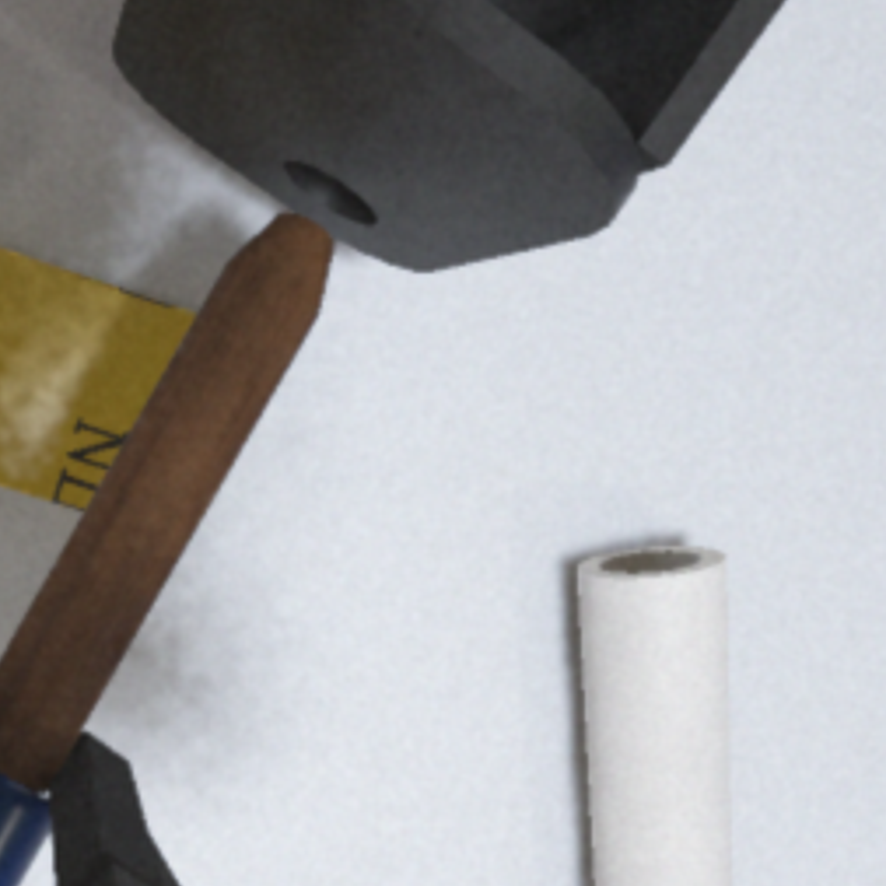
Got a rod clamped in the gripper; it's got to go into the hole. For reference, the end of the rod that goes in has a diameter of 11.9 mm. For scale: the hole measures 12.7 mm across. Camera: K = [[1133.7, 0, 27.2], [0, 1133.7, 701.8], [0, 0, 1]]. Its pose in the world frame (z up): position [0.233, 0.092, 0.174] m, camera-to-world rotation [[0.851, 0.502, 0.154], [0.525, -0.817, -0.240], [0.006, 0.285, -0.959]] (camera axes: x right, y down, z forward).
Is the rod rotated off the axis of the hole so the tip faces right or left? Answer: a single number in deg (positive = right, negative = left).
-3

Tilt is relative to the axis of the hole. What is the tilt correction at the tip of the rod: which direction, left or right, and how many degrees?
Right, 3°

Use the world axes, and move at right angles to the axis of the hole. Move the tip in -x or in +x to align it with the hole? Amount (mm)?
0.8 mm +x

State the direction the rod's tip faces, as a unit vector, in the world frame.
[-0.01, 0.97, -0.24]

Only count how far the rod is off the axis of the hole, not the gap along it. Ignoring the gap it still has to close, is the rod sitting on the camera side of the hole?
Yes

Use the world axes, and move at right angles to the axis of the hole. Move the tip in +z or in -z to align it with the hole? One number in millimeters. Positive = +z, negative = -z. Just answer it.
-5.3

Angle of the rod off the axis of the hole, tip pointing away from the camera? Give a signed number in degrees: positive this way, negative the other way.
14

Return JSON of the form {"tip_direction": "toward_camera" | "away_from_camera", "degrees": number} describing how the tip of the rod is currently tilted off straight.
{"tip_direction": "away_from_camera", "degrees": 14}

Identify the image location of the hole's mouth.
x=330, y=193

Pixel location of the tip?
x=303, y=235

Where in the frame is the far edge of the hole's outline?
x=323, y=205

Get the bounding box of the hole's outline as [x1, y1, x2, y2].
[284, 160, 378, 225]

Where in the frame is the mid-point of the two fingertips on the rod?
x=20, y=719

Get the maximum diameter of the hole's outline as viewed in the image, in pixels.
111

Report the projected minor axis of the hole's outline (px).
30

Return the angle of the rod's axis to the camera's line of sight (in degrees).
65

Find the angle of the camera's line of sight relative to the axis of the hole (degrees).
76

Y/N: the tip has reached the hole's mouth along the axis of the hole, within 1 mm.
no

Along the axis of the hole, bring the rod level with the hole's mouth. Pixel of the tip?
x=337, y=182

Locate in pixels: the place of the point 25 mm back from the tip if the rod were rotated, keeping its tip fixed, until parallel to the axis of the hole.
x=178, y=431

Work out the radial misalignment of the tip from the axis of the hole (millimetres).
5.3
